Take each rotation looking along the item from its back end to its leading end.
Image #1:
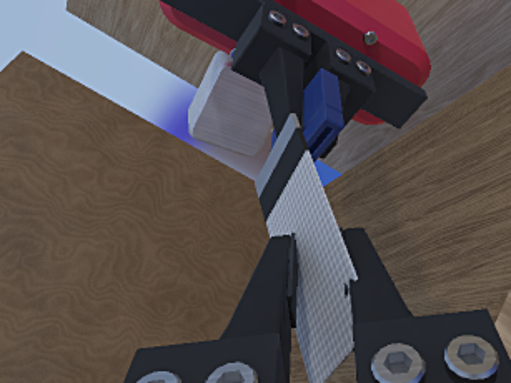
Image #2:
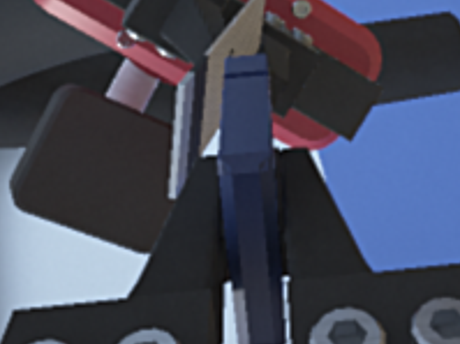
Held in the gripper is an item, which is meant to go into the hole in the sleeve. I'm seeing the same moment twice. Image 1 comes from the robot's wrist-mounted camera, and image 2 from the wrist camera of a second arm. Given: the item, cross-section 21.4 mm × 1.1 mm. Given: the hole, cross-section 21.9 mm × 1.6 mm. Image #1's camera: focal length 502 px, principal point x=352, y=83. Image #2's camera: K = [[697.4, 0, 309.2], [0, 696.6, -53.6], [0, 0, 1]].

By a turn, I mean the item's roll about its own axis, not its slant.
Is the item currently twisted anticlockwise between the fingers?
No

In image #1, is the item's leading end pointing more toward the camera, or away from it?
Away
